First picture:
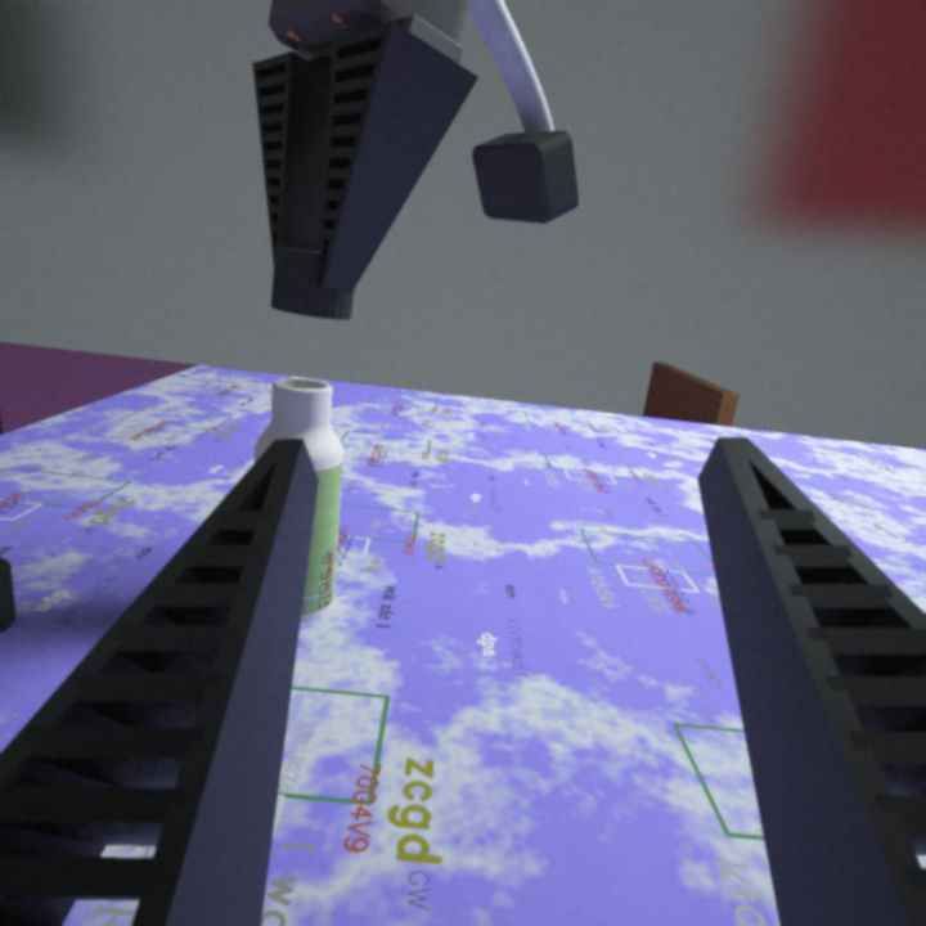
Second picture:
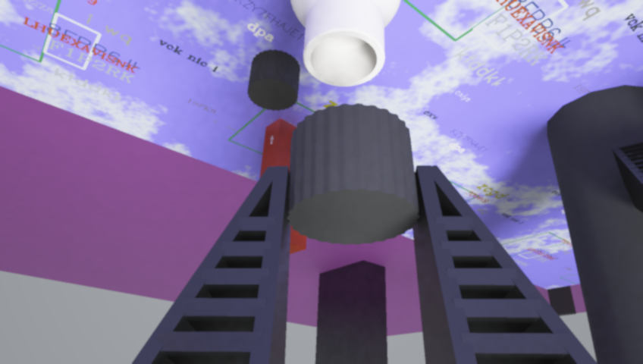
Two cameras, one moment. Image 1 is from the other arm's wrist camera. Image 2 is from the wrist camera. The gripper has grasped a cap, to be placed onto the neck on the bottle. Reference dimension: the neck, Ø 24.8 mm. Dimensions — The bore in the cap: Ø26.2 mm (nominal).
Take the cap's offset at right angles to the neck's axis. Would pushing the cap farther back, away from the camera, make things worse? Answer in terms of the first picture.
No

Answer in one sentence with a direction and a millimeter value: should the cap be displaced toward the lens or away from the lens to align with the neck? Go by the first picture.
It should be displaced 1.5 mm away from the lens.

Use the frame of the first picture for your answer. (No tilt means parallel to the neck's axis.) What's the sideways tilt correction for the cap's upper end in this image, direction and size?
Left, 3°

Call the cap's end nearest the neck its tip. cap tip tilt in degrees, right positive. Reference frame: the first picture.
-3

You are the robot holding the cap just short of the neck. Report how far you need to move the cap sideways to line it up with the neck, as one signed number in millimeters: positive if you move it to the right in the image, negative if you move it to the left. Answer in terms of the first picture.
-2.1 mm

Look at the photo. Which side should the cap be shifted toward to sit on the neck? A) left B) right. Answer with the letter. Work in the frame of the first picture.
A

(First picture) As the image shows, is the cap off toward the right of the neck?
Yes
